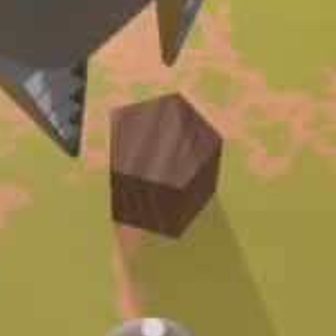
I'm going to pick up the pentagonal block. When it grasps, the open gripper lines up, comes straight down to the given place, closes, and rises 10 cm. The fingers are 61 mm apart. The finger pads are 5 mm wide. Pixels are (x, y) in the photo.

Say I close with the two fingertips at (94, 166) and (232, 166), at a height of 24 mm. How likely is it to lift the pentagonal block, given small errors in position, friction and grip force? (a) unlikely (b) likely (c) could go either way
b
